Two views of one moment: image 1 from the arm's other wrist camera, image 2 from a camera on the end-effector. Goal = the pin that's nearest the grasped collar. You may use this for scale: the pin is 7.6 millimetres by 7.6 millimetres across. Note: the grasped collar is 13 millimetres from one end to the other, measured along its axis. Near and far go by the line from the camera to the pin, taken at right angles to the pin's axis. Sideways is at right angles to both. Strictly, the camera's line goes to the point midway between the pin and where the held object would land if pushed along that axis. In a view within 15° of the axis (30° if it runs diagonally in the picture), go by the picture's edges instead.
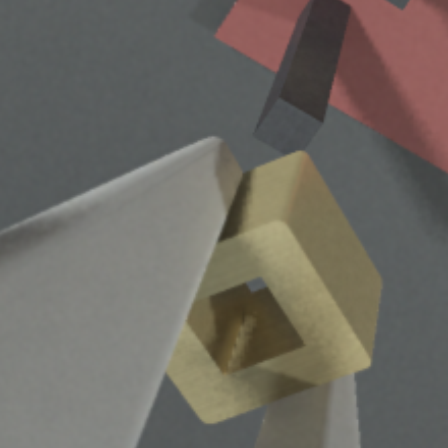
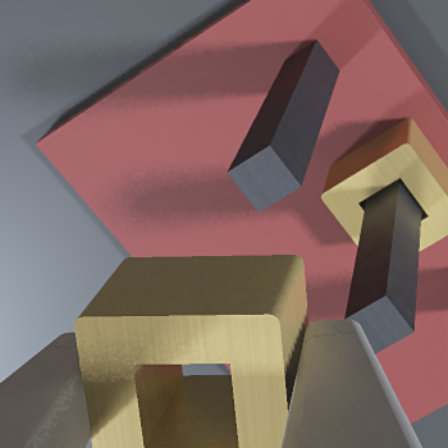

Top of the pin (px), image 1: (287, 129)
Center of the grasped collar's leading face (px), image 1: (268, 247)
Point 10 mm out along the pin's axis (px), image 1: (277, 162)
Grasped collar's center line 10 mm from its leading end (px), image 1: (249, 305)
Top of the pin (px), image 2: (264, 179)
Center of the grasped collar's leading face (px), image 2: (221, 336)
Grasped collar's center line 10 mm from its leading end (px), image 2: (195, 388)
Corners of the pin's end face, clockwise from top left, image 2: (226, 172), (269, 145), (301, 186), (258, 212)
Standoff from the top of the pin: 34.3 mm
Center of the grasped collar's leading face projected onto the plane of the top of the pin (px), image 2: (273, 201)
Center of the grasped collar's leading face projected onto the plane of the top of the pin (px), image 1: (305, 115)
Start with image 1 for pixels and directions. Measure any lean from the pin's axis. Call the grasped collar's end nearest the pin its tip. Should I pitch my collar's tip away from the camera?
Yes.
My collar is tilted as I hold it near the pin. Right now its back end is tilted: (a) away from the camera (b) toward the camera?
a
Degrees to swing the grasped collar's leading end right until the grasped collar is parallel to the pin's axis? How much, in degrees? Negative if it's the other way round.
-1.3
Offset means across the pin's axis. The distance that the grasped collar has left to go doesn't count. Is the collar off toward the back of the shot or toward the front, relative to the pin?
Toward the front
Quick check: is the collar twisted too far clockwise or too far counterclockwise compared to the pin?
clockwise
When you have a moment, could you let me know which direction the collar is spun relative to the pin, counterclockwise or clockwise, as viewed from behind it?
Clockwise
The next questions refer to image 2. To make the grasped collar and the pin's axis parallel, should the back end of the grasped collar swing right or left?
Right
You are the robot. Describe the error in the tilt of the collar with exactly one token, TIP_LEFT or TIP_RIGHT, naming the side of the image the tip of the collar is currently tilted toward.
TIP_RIGHT
